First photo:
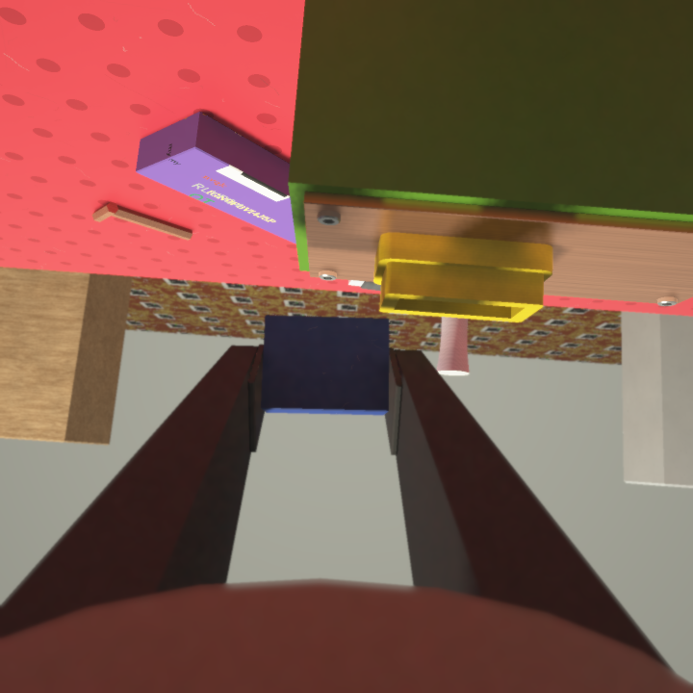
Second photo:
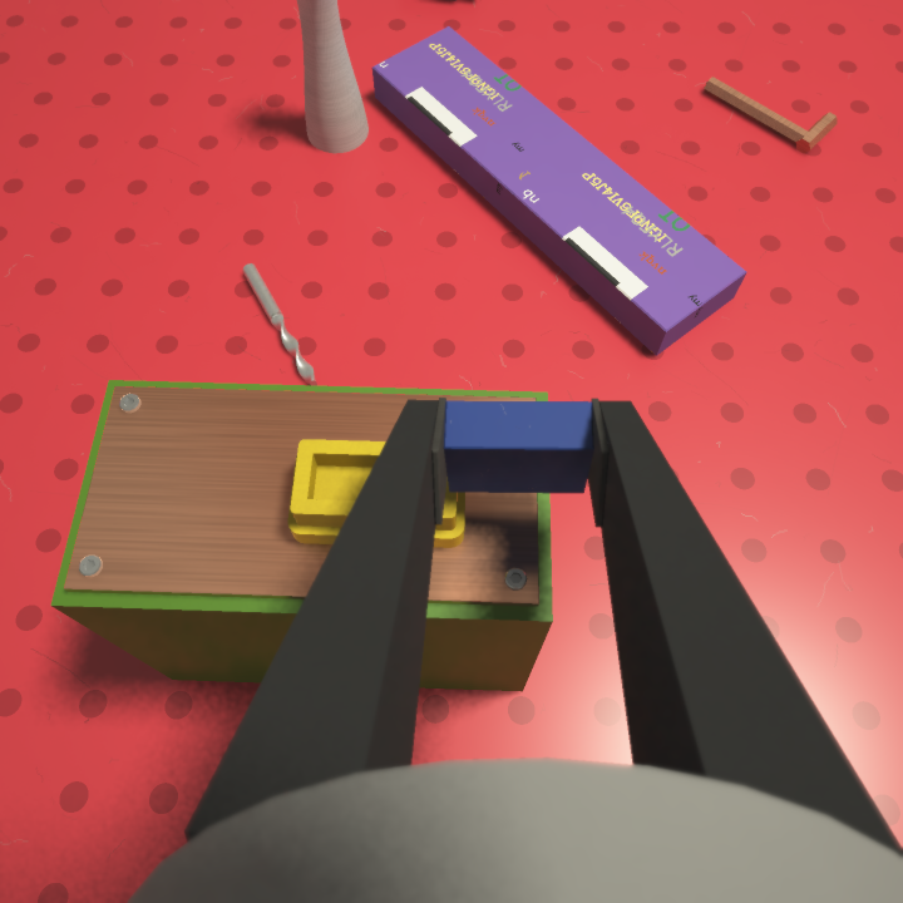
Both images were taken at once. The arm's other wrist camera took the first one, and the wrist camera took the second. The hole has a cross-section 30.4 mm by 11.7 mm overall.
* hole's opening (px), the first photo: (457, 308)
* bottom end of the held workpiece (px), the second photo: (516, 471)
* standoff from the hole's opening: 5.6 mm
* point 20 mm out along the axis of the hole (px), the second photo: (367, 438)
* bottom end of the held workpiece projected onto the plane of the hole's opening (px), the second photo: (514, 481)
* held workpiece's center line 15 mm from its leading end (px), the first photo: (325, 381)
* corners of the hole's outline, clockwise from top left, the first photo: (399, 298), (525, 307), (510, 318), (394, 309)
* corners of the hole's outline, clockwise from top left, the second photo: (312, 453), (442, 457), (440, 503), (307, 499)
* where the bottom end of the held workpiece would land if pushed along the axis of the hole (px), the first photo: (329, 299)
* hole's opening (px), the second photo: (375, 477)
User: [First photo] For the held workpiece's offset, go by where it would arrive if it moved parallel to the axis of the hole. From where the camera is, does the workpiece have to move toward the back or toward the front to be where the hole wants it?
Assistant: back
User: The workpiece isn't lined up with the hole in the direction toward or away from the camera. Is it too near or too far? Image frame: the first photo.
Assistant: Too near
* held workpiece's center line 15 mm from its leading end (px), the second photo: (517, 440)
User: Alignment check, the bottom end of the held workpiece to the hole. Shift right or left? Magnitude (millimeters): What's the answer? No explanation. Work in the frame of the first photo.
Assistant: 31.9 mm right
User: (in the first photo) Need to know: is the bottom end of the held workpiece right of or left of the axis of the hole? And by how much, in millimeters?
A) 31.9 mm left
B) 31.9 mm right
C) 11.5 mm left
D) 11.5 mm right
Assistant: A
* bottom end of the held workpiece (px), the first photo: (327, 321)
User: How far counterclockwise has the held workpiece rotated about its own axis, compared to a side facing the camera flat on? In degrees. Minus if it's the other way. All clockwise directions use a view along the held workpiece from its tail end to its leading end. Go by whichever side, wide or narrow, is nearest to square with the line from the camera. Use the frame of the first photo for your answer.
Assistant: 0.0
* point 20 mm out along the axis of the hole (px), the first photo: (454, 388)
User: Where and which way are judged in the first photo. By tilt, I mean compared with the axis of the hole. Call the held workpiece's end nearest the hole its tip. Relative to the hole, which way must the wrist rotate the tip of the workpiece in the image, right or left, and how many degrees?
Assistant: Right, 2.8 degrees
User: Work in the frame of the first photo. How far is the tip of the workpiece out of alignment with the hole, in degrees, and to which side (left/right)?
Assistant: 2.8 degrees, left
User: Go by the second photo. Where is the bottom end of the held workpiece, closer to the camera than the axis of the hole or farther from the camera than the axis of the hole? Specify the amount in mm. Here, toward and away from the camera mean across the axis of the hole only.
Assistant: 1.7 mm closer
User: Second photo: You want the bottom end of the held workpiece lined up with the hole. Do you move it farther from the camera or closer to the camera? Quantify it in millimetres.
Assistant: 1.7 mm farther
